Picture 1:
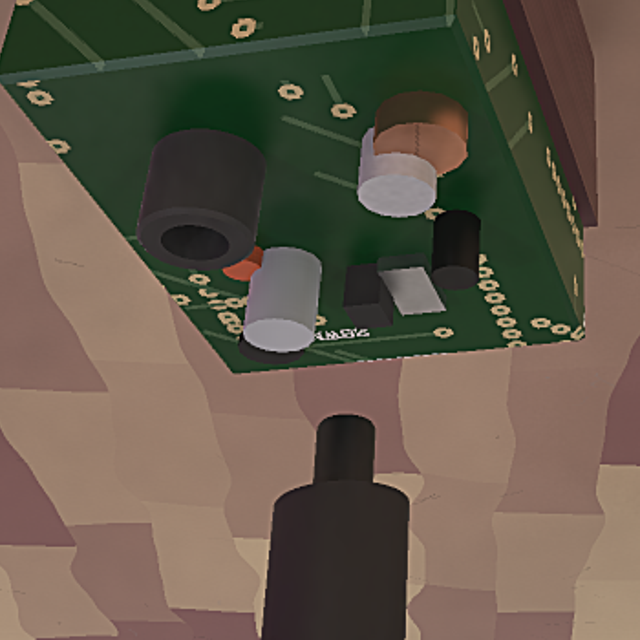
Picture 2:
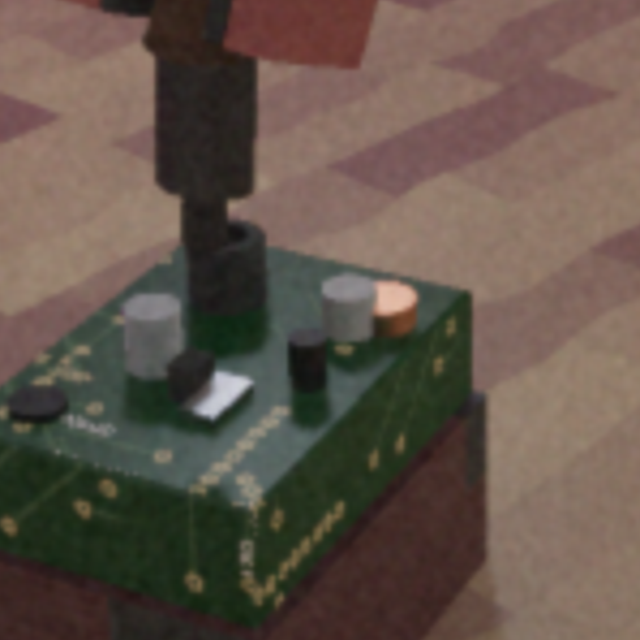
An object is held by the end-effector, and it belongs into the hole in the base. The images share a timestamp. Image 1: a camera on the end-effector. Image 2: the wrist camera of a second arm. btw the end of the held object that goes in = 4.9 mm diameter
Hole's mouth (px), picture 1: (195,243)
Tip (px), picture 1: (346,427)
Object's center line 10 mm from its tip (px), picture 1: (339,543)
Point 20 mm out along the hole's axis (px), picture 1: (152,485)
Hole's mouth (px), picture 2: (225,234)
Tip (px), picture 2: (204,242)
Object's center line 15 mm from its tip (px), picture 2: (206,111)
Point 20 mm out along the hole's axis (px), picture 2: (218,73)
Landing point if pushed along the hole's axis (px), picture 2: (207,314)
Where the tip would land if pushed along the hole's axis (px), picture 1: (355,334)
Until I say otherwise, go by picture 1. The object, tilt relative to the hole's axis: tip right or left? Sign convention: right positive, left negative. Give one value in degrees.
-1.3
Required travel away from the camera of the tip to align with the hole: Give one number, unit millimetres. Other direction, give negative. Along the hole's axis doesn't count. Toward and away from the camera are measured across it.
-13.0
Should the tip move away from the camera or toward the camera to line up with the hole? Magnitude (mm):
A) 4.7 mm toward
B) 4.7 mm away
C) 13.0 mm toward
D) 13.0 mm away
C
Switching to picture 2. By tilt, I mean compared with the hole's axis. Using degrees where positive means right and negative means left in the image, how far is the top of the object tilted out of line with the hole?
3.2°
